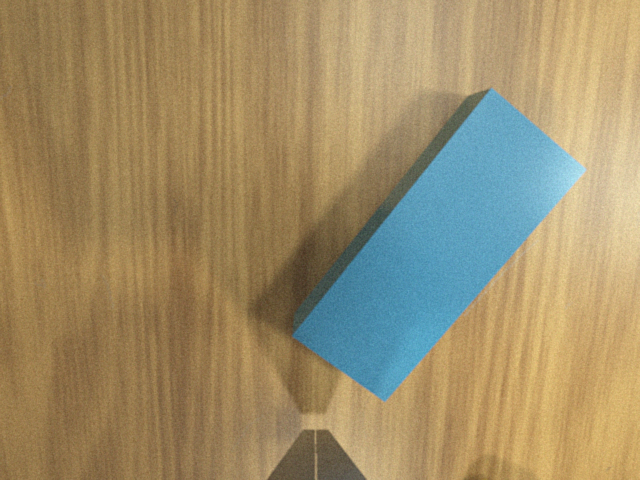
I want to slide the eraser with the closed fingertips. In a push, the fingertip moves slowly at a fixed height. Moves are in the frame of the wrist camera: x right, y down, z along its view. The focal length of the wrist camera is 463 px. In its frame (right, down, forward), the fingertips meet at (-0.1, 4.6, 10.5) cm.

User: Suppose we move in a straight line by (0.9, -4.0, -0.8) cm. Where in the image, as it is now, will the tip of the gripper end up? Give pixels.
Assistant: (356, 270)

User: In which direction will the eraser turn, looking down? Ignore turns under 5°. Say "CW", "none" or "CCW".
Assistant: CW
